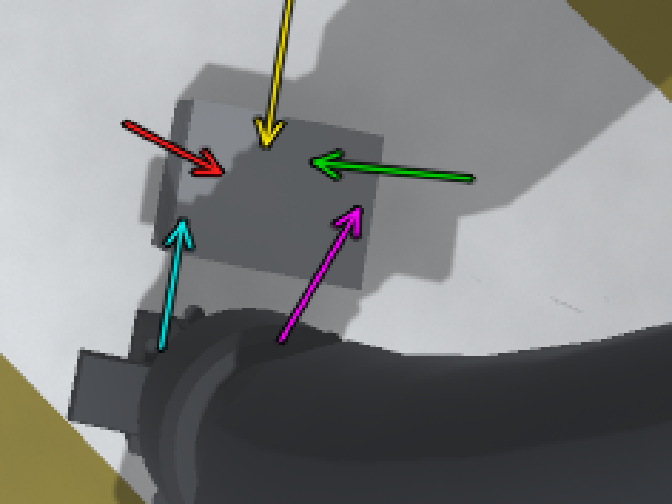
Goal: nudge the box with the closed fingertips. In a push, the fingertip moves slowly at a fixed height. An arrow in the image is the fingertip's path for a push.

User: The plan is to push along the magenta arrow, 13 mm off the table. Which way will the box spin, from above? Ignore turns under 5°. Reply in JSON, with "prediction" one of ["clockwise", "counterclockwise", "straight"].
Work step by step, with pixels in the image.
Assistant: The push goes from [280, 340] to [357, 210].
In the image, it goes mostly up.
The center of mass is at [264, 191].
The push's line passes right of the center of mass.
Pushing up, right of the center of mass, turns it counterclockwise.
Answer: {"prediction": "counterclockwise"}
